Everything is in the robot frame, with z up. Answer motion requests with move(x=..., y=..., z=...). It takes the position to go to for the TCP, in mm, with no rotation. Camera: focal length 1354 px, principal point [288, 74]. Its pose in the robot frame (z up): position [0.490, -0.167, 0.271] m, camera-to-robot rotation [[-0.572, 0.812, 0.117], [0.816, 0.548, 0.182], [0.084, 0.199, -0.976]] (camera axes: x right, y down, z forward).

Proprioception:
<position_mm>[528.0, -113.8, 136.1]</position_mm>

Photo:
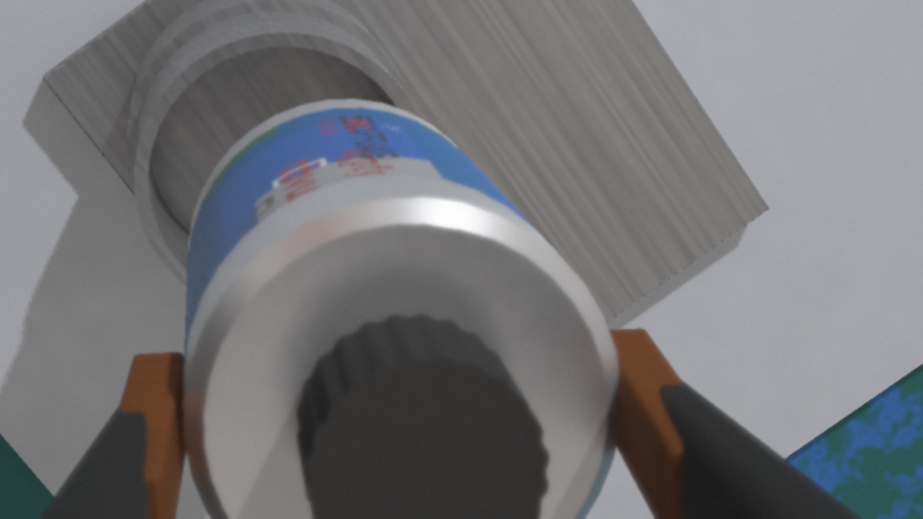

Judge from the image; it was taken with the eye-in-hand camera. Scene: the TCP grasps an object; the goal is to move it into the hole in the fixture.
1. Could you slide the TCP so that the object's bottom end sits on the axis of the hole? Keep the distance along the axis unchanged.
move(x=531.1, y=-118.4, z=136.1)

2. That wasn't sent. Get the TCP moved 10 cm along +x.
move(x=628.0, y=-113.8, z=136.1)
